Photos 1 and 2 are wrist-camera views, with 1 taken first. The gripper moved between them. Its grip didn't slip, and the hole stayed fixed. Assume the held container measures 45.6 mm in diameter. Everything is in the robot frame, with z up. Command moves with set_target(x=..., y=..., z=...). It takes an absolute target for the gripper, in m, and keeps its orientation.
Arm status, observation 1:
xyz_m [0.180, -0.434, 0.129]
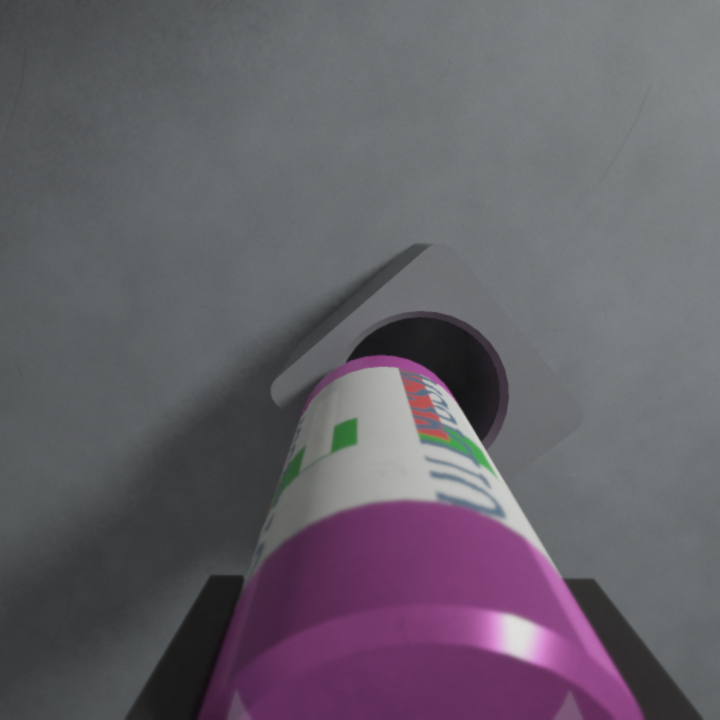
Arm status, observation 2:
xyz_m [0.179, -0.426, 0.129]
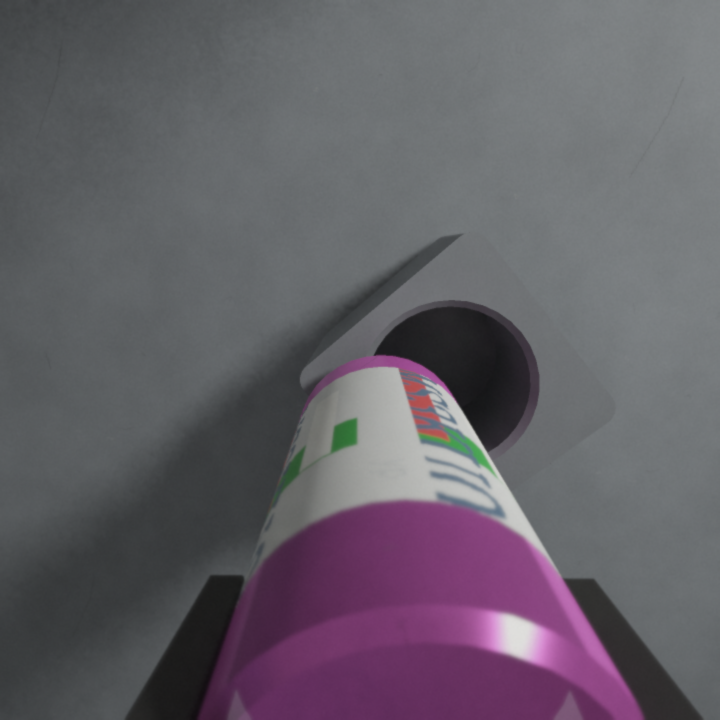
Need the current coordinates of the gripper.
[0.179, -0.426, 0.129]
